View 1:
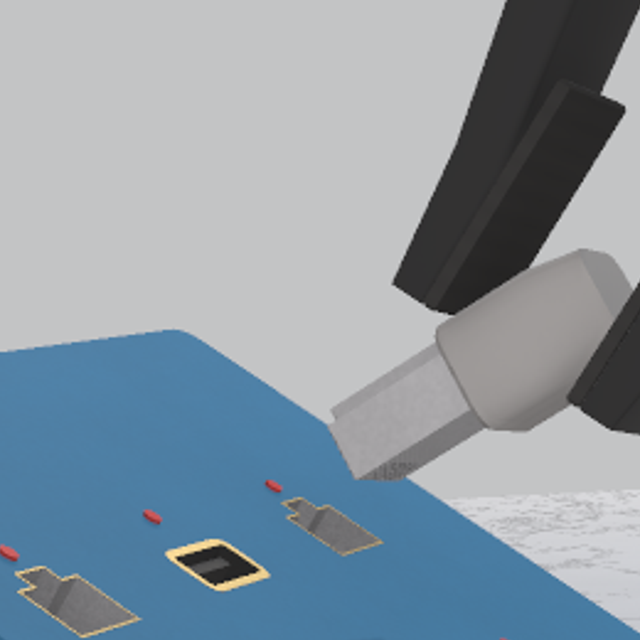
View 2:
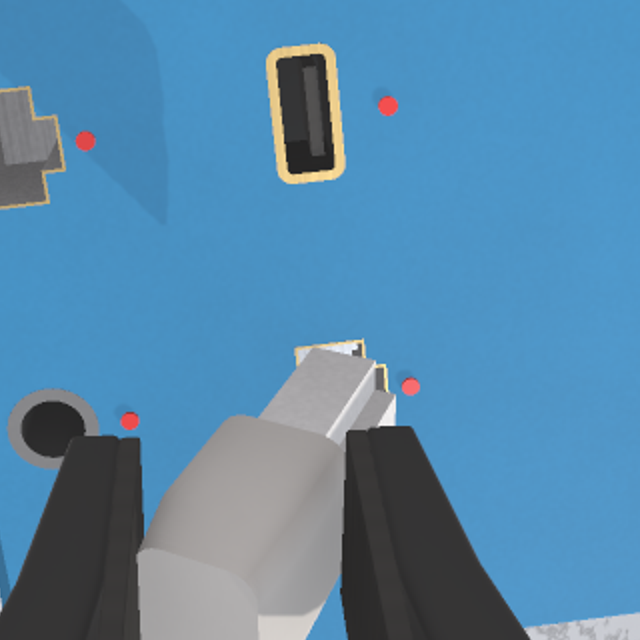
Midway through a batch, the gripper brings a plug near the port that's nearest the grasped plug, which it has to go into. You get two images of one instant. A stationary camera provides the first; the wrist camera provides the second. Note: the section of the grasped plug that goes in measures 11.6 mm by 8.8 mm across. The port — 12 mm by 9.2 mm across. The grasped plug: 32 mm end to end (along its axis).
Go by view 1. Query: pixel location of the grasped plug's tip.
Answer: (361, 454)
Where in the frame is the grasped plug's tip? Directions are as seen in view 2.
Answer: (344, 402)
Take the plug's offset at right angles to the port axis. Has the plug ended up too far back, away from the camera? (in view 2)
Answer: No
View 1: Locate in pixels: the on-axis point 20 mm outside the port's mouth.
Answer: (426, 373)
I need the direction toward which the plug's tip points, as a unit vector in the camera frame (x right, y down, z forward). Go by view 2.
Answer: [0.40, -0.30, 0.87]
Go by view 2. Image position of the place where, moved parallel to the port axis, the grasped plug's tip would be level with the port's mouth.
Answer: (334, 356)
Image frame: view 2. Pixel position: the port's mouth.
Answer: (334, 394)
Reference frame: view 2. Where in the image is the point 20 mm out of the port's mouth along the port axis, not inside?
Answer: (356, 502)
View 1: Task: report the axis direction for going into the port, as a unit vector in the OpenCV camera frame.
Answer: [-0.44, 0.81, 0.39]
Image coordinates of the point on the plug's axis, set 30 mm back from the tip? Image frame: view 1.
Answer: (599, 306)
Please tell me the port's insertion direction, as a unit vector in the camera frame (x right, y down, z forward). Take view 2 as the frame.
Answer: [-0.06, -0.26, 0.96]
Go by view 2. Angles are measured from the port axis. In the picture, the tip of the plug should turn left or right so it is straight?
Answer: left
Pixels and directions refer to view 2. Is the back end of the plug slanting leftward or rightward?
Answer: It slants leftward.
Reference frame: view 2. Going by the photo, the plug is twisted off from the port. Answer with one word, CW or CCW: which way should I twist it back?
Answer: CCW
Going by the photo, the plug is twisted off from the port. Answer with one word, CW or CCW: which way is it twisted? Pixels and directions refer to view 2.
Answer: CW
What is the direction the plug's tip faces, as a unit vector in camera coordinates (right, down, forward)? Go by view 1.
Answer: [-0.75, 0.46, 0.47]
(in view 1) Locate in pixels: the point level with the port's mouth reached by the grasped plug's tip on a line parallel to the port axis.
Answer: (316, 532)
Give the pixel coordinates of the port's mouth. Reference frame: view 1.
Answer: (335, 530)
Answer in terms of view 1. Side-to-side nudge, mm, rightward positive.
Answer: 2 mm
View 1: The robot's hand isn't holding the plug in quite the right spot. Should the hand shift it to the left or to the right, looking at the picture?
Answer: It should shift it to the right.
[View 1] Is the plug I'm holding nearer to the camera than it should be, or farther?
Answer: It's nearer than it should be.
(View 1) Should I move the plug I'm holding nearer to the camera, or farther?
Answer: I should move it farther.
